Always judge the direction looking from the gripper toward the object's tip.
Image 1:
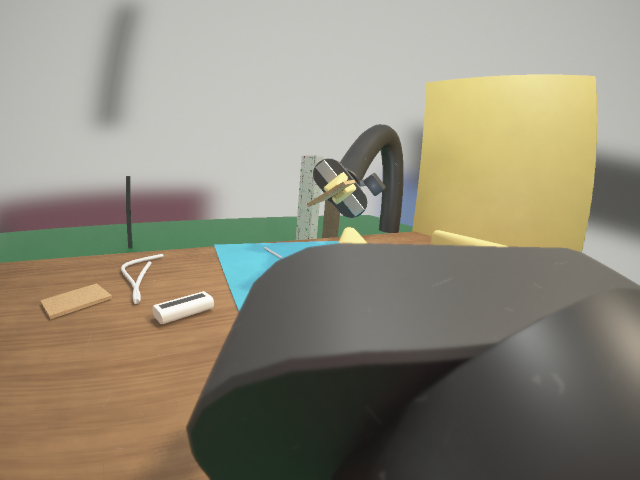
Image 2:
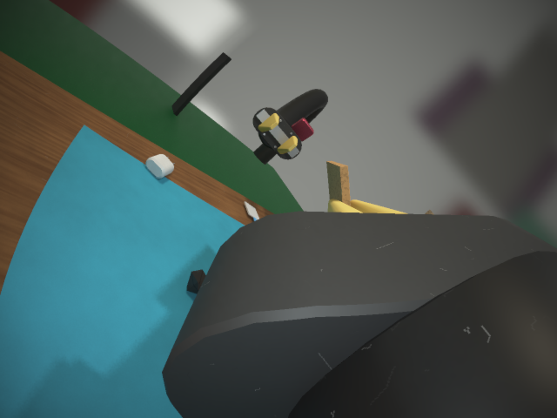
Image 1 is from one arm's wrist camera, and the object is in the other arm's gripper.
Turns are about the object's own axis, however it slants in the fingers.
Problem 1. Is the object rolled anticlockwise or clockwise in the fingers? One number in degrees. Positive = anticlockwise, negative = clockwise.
8

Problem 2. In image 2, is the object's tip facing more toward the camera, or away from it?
away
